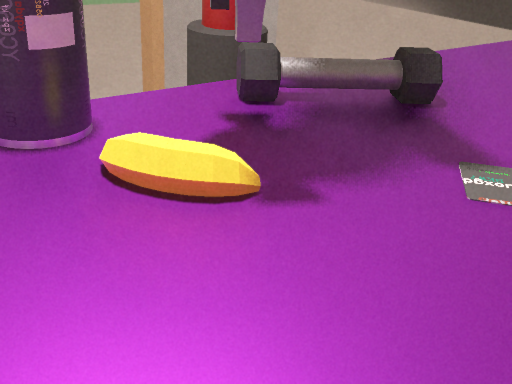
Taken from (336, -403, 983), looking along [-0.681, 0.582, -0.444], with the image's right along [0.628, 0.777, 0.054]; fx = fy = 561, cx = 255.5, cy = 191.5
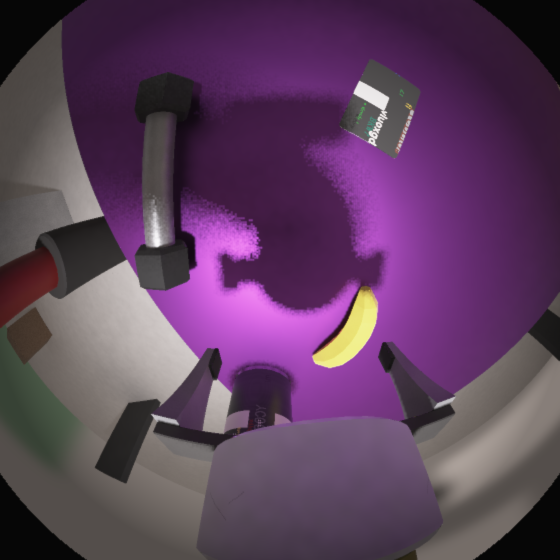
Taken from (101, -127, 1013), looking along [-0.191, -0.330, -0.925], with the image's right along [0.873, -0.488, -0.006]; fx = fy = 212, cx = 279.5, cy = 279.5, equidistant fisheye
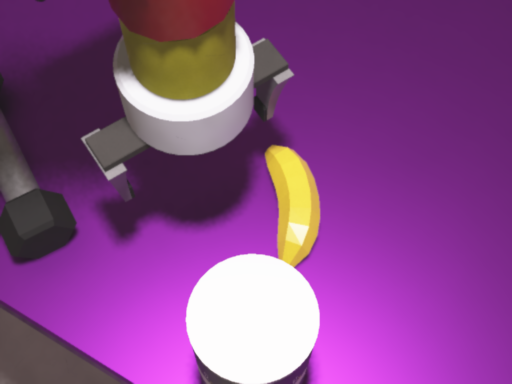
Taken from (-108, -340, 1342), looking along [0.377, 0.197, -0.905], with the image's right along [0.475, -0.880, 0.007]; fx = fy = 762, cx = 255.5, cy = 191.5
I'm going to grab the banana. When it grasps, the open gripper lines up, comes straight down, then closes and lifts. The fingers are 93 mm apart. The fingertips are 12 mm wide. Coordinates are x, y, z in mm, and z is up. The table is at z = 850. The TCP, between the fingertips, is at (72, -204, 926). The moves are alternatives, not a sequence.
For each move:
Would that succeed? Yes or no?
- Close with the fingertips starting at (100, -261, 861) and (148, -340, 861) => No
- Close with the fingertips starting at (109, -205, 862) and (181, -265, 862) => No
